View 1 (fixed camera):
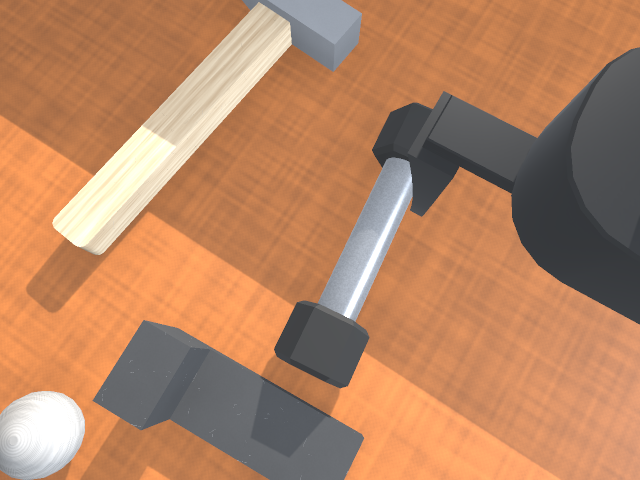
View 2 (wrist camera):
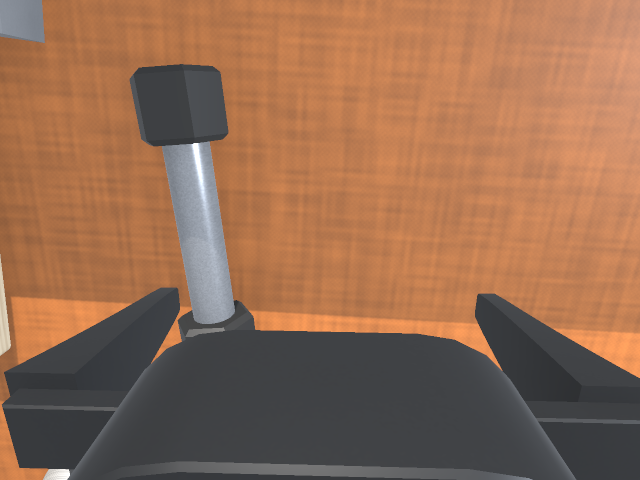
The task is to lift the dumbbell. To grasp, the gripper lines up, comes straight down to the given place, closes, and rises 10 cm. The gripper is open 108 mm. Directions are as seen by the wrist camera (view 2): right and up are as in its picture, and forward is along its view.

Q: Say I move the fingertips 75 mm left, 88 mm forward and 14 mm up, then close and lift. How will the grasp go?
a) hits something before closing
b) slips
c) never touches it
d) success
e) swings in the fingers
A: d

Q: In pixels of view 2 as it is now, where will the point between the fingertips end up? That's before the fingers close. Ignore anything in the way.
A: [195, 254]

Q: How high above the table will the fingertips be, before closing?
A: 16 mm

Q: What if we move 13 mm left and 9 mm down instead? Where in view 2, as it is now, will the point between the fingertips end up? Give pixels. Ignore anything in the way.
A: [291, 325]
